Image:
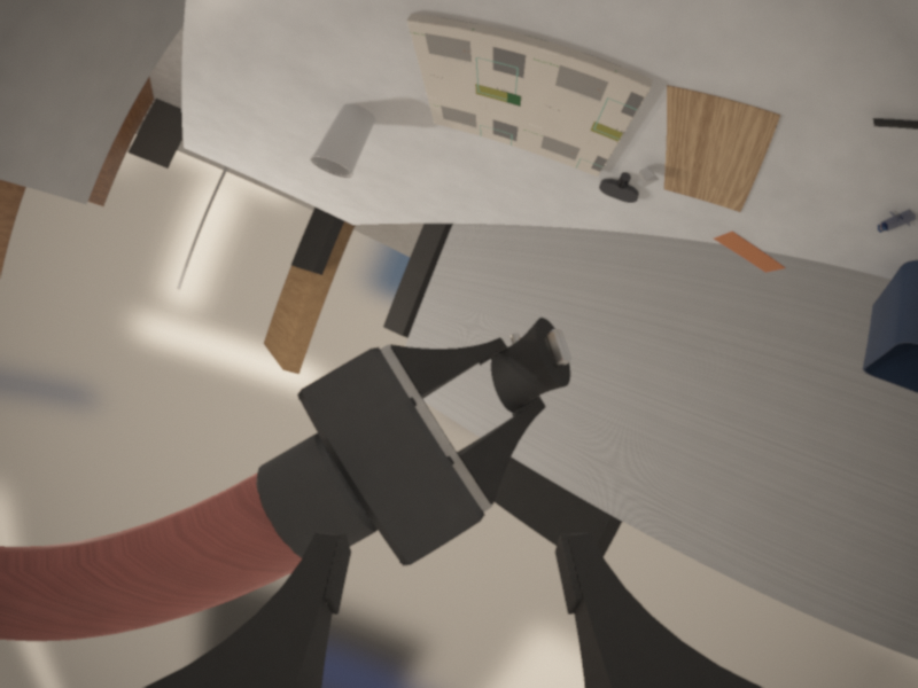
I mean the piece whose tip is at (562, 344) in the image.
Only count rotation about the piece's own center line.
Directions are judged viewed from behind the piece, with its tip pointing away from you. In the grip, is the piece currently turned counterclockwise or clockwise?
Counterclockwise
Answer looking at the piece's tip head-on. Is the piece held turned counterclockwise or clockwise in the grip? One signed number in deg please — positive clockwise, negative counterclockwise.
22
